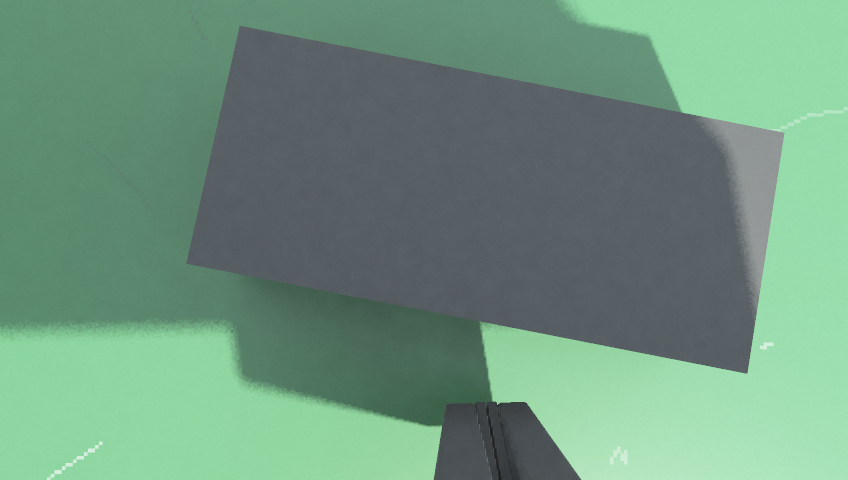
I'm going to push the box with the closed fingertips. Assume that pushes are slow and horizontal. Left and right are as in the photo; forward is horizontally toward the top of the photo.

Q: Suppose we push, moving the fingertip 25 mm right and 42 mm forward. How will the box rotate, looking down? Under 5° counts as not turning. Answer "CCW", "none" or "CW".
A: CCW
